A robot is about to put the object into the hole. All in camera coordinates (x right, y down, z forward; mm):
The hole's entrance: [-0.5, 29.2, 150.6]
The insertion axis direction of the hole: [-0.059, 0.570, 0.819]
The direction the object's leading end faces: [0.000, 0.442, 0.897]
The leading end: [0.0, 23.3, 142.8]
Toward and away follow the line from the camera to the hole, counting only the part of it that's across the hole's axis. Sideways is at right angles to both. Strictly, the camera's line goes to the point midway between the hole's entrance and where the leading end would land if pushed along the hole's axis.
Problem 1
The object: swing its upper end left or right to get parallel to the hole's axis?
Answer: right

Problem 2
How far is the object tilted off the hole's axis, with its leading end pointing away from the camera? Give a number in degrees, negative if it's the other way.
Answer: 9

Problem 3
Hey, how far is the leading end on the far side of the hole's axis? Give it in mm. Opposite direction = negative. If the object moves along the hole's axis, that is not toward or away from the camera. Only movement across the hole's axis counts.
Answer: 0.4

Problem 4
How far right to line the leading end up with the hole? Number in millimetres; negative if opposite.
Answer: 0.2
